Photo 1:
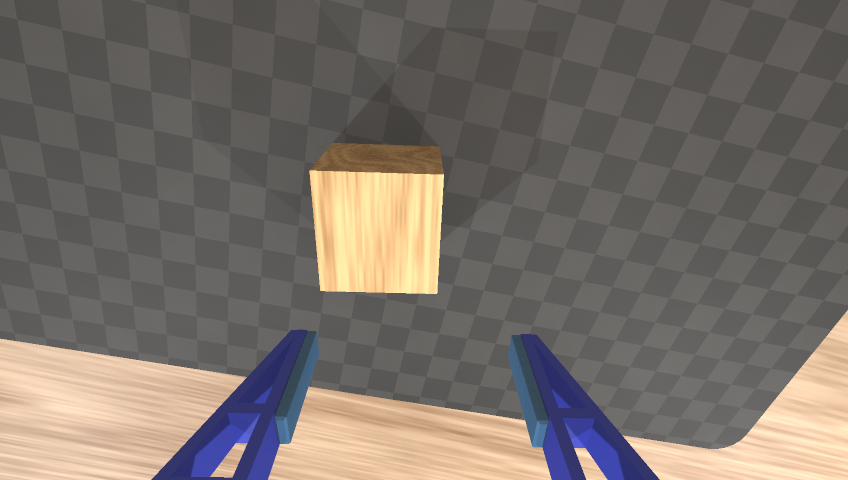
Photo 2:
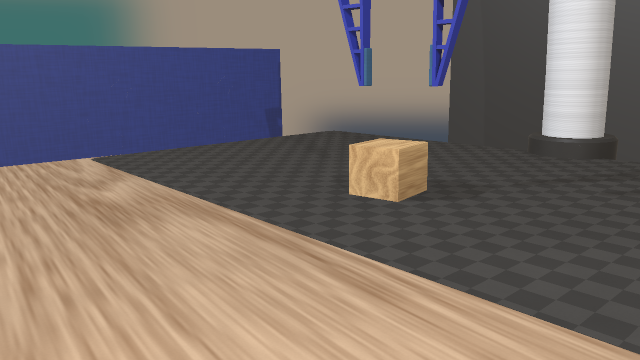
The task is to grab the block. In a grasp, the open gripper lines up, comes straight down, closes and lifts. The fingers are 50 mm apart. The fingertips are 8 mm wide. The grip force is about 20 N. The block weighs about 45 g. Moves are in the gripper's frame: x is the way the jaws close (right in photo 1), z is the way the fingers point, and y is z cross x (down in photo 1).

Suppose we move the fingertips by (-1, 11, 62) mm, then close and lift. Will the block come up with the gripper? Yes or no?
No
